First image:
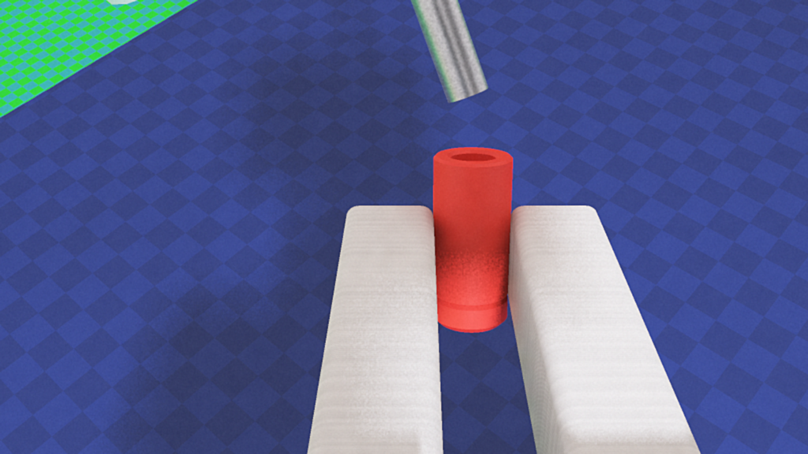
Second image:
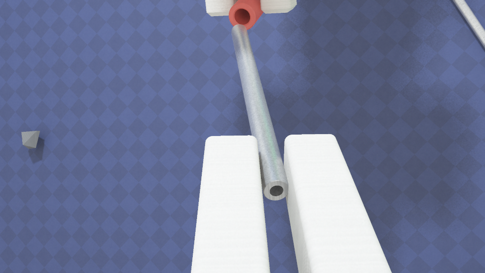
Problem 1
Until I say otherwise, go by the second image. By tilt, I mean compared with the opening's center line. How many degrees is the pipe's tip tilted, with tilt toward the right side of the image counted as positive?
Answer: -21°

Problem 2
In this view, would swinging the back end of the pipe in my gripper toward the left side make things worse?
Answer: No

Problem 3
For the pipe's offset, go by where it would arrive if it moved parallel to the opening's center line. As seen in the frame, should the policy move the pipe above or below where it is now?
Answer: Above

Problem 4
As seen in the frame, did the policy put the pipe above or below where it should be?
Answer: Below

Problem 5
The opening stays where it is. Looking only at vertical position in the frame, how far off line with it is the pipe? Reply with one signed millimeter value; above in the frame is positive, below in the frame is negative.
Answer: -3.2 mm

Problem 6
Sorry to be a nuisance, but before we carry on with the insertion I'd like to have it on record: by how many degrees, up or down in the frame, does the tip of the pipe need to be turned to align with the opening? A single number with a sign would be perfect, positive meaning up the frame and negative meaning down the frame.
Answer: -2°

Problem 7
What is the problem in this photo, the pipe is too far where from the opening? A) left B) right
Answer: B

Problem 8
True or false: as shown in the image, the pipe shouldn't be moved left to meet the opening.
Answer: False

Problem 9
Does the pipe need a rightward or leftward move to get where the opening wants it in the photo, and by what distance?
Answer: Leftward, 1.1 mm
